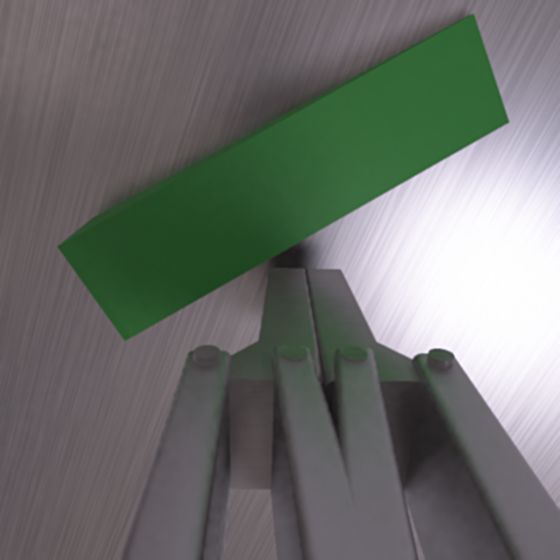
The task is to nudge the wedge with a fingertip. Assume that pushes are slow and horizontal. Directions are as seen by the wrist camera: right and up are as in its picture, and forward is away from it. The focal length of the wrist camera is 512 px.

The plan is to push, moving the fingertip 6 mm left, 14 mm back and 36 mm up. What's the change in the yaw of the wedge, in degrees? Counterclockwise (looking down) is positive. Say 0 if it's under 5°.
35

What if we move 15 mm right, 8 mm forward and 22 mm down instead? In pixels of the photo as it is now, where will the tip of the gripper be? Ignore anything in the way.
(355, 383)

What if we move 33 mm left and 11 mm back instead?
(175, 311)
